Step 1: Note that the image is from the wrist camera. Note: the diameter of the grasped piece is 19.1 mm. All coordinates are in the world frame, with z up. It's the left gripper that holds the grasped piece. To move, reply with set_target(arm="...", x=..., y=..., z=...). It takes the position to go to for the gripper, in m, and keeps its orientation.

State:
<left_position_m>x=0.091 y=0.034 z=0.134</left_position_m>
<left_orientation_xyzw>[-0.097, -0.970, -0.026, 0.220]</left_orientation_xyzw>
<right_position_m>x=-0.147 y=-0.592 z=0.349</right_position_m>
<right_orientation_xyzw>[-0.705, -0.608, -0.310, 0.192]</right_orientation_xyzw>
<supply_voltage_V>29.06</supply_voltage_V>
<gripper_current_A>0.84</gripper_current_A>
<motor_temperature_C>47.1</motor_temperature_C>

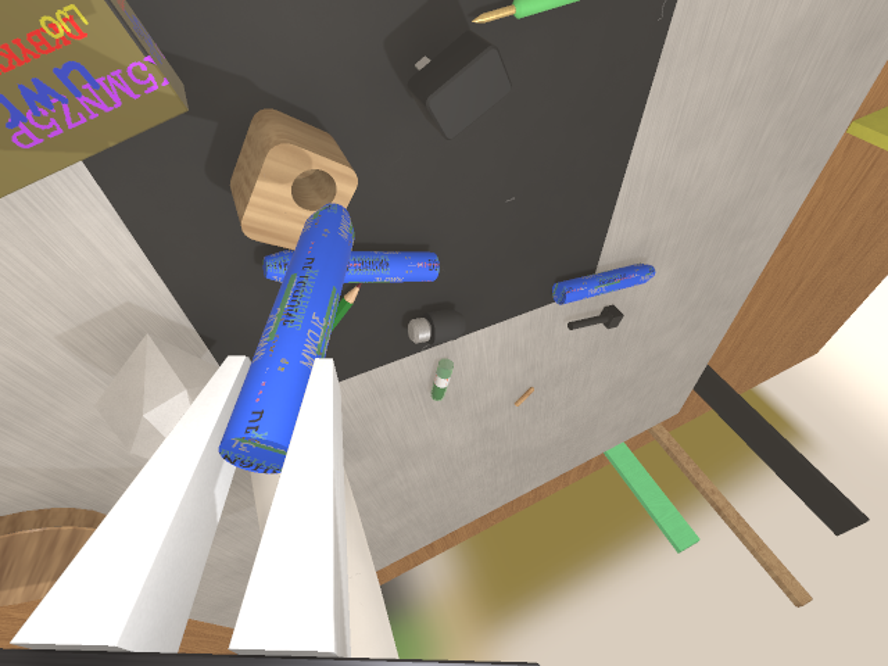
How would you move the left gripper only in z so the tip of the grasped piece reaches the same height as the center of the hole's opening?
set_target(arm="left", x=0.091, y=0.034, z=0.106)

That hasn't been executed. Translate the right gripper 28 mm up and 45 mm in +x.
set_target(arm="right", x=-0.102, y=-0.592, z=0.377)

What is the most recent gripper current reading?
0.84 A
